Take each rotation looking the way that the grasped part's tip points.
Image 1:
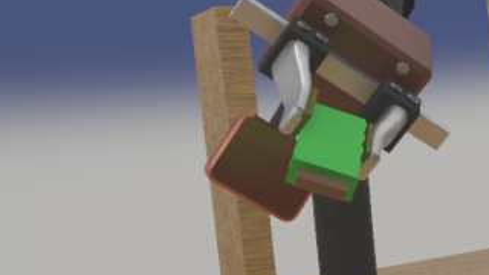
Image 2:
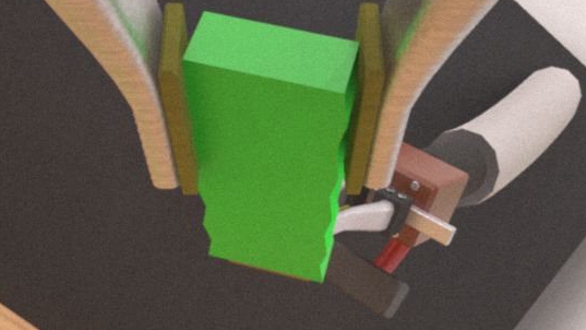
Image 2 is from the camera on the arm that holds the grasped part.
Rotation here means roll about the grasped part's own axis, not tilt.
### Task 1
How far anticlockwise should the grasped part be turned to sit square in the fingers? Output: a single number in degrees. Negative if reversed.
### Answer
16
